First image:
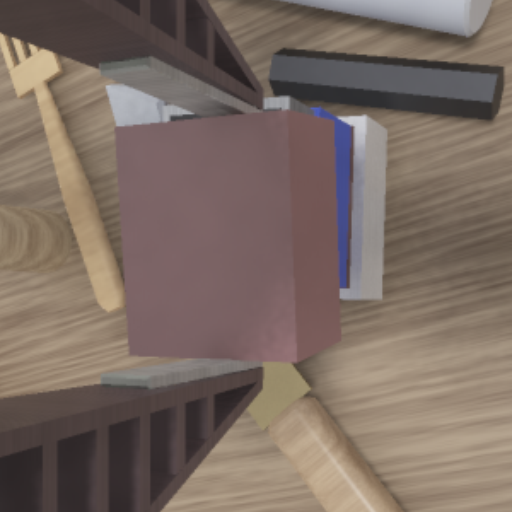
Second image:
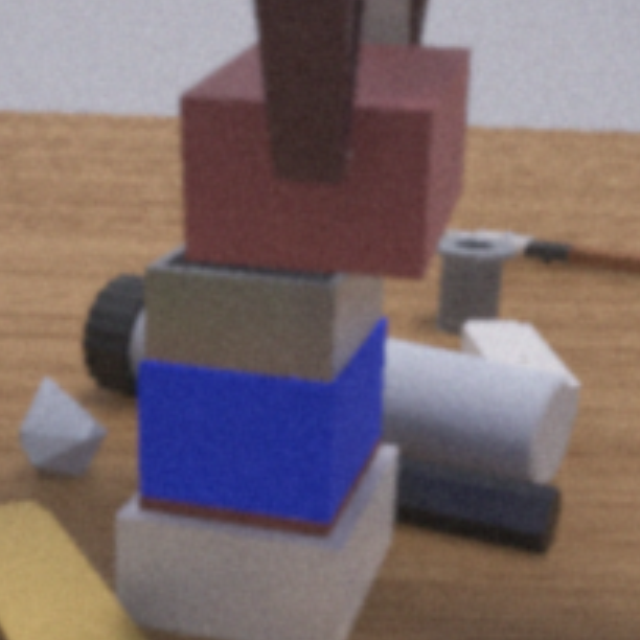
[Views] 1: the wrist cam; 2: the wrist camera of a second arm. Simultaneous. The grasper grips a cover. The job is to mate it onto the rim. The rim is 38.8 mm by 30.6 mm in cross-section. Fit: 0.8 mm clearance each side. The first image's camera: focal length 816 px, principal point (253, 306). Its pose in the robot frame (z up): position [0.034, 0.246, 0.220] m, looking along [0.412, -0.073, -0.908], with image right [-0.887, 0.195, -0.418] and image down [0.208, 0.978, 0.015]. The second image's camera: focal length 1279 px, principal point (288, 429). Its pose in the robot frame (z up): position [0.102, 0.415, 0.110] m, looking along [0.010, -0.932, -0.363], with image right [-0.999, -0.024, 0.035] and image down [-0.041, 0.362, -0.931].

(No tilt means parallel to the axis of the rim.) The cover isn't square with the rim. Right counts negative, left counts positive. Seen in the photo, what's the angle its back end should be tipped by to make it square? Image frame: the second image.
-2°

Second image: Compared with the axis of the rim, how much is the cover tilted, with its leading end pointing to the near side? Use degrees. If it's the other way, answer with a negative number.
-6

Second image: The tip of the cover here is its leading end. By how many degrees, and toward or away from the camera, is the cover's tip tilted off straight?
6 degrees, away from the camera.

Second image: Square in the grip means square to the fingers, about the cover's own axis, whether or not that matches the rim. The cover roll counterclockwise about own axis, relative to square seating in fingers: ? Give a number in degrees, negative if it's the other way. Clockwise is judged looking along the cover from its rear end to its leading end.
0

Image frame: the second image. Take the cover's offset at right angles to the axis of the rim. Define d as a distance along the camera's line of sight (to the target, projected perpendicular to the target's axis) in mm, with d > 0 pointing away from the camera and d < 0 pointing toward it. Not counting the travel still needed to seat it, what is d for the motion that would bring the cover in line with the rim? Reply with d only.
12.7

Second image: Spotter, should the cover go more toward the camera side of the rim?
No

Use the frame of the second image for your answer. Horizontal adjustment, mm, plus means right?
-9.4 mm

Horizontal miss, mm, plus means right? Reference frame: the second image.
9.4 mm
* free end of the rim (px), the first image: (221, 191)
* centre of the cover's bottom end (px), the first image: (258, 234)
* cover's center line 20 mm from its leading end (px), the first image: (211, 240)
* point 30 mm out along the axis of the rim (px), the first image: (147, 172)
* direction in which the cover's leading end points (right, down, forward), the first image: [0.42, -0.13, 0.90]
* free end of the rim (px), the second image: (274, 249)
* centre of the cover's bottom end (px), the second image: (334, 224)
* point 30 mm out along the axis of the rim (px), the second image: (279, 62)
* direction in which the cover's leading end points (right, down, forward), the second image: [0.00, 0.89, 0.46]
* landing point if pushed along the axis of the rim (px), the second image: (331, 270)
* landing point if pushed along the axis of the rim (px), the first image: (272, 237)

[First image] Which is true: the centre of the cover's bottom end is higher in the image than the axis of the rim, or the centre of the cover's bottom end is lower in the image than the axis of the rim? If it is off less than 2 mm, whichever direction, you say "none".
lower

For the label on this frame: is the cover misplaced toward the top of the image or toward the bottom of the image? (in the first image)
Bottom
